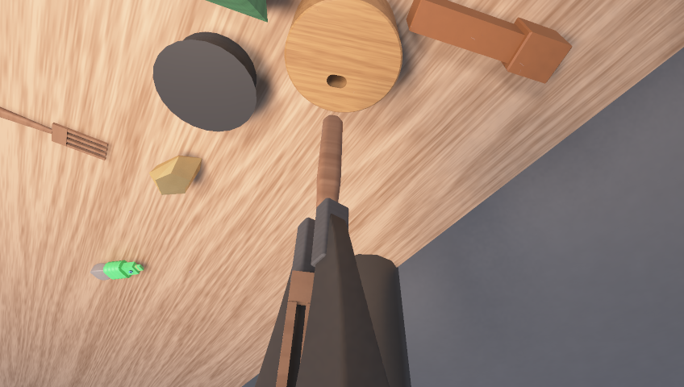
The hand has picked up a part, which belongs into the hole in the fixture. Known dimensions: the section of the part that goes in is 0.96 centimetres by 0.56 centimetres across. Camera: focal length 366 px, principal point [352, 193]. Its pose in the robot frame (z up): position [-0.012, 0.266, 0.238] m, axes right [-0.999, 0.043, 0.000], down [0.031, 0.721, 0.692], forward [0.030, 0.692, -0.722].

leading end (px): [333, 118]
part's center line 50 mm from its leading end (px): [328, 188]
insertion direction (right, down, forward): [0.00, -0.69, 0.72]
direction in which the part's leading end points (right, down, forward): [0.00, -0.69, 0.72]
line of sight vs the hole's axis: 27°
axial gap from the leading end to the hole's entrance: 47 mm
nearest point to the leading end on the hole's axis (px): [333, 125]
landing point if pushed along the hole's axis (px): [336, 74]
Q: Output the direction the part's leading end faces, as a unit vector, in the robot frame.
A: [0.00, 0.00, -1.00]
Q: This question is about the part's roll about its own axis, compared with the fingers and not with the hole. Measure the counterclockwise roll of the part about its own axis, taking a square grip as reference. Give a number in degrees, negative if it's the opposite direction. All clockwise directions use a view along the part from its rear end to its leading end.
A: 26
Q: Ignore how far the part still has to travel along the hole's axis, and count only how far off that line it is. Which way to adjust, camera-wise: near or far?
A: Far.
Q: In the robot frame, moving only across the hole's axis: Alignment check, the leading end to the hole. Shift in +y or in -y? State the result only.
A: +y
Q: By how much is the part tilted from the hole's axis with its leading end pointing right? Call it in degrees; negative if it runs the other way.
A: 0
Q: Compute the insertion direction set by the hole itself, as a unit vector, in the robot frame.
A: [0.00, 0.00, -1.00]
